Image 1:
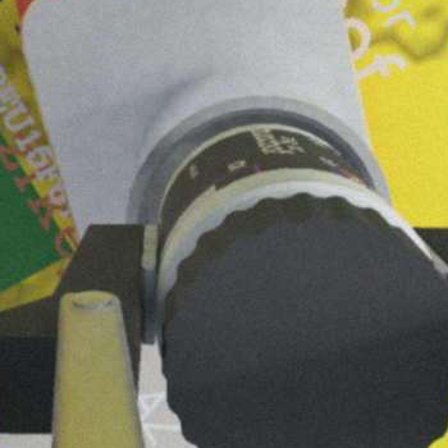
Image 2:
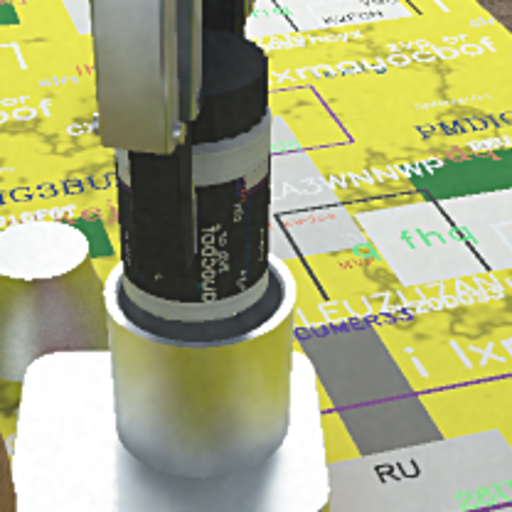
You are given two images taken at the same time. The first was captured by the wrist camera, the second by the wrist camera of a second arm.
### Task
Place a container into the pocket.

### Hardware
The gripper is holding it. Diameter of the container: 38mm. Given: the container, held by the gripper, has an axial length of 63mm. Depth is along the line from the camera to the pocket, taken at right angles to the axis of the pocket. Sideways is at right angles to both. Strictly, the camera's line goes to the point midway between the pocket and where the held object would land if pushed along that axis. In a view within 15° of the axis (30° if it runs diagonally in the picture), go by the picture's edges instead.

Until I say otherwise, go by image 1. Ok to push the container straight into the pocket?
Yes. It's lined up and straight, so guide it straight in.
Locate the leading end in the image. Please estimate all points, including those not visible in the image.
(261, 224)
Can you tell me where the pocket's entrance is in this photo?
(258, 228)
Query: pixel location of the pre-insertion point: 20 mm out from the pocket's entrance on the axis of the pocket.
(270, 261)
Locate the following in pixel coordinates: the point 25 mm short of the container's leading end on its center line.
(277, 265)
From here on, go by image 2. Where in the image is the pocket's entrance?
(200, 289)
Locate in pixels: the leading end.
(195, 283)
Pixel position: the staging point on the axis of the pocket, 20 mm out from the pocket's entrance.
(198, 224)
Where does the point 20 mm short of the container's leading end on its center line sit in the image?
(194, 218)
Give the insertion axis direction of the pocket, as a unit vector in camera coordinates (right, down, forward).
[0.02, 0.79, 0.61]
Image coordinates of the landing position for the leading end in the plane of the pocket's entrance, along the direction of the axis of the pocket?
(195, 287)
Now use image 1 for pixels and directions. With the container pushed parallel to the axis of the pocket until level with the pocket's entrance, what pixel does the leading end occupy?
(260, 222)
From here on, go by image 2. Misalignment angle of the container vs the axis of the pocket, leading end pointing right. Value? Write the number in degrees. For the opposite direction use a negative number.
0
